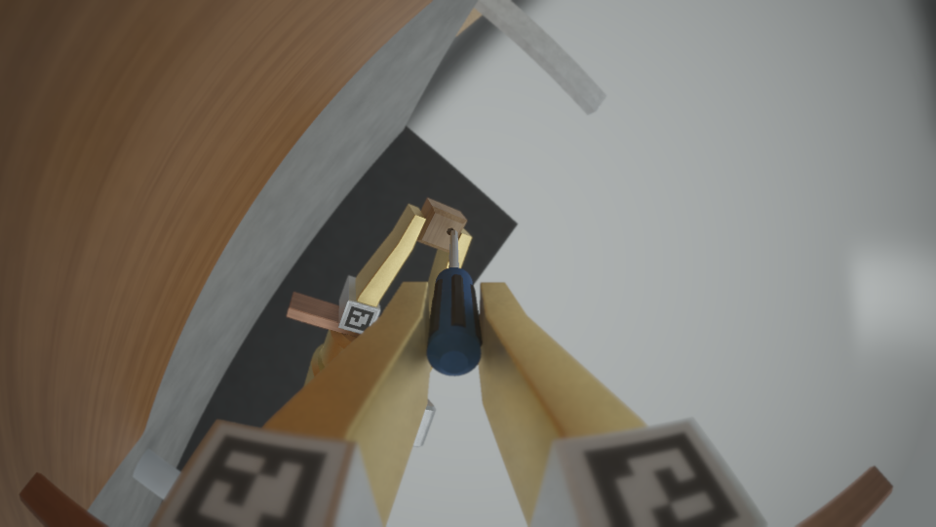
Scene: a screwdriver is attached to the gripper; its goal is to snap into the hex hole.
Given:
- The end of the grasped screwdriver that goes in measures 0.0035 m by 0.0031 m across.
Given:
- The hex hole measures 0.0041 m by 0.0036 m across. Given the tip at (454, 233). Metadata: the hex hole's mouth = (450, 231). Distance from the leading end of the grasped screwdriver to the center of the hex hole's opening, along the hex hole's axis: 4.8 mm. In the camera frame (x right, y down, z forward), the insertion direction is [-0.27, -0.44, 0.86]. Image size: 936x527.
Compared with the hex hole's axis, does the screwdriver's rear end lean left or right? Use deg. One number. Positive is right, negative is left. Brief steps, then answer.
Tip at (454, 233)
50 mm back along its center line: (453, 270)
If it were straight, that would be at (488, 287)
The difference has a component of 33.2 px left
At about 2.89 px/mm, that's 33.2 / 2.89 = 11.5 mm
Its rear end leans asin(11.5 / 50) = 13° that way, so its tip points right
So: -13

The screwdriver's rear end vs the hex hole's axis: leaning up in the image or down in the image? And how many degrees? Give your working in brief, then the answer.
Tip at (454, 233)
50 mm back along its center line: (453, 270)
If it were straight, that would be at (488, 287)
The difference has a component of 18.7 px up in the image
At about 2.58 px/mm, that's 18.7 / 2.58 = 7.2 mm
Its rear end leans asin(7.2 / 50) = 8° that way, so its tip points down in the image
So: 8° up

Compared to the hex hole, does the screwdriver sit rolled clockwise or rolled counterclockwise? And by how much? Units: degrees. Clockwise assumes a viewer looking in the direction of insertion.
Hard to tell from this view: somewhere between 1° counterclockwise and 36° counterclockwise. I'd look again from closer, or from another side.
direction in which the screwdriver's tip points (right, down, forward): [-0.04, -0.33, 0.94]
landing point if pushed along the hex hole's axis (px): (451, 229)
